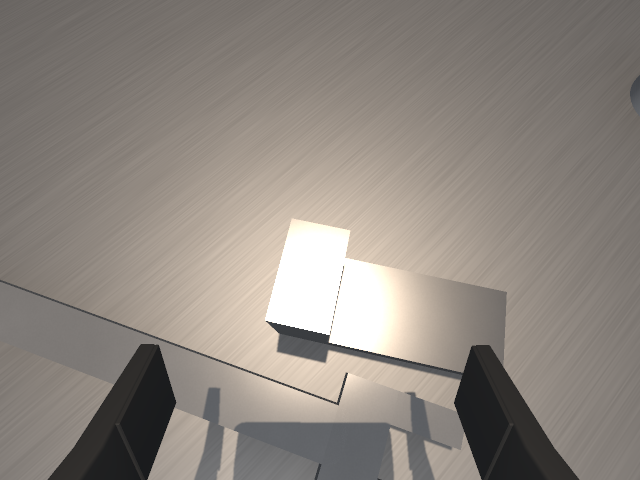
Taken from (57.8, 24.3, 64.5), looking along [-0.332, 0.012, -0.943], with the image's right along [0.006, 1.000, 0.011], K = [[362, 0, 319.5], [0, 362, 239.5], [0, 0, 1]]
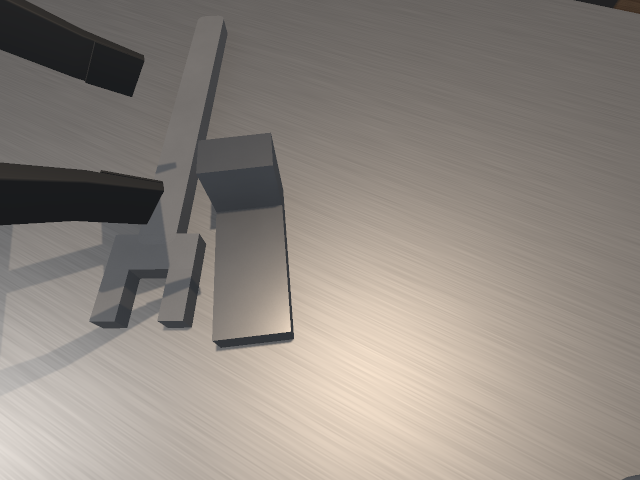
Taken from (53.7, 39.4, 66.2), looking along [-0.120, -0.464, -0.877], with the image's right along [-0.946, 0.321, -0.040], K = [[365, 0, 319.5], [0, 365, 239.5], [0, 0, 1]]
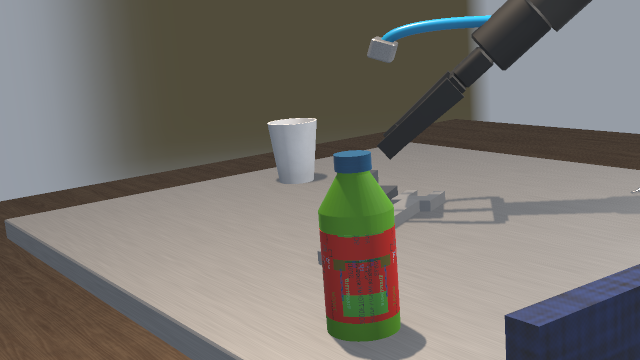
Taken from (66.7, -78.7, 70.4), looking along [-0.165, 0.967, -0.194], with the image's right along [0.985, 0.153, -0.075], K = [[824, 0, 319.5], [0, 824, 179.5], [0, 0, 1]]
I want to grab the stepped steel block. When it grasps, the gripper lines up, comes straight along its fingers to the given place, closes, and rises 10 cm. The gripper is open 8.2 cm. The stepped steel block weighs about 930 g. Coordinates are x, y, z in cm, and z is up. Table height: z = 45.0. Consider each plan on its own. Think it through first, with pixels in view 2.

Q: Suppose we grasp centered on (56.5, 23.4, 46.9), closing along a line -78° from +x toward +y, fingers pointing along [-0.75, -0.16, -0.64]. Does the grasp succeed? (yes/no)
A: Open fingertips: (190, 152) and (238, 238)
Their height above the table: 1.9 cm
Way in: a finger hits the stepped steel block at (217, 254).
Answer: no

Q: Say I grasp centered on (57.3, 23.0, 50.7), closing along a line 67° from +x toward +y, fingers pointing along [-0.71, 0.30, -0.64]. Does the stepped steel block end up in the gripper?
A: Open fingertips: (158, 212) and (195, 101)
Their height above the table: 5.7 cm
Way in: clear.
Between the pads: nothing. They close 0.8 cm short of it.
Answer: No.
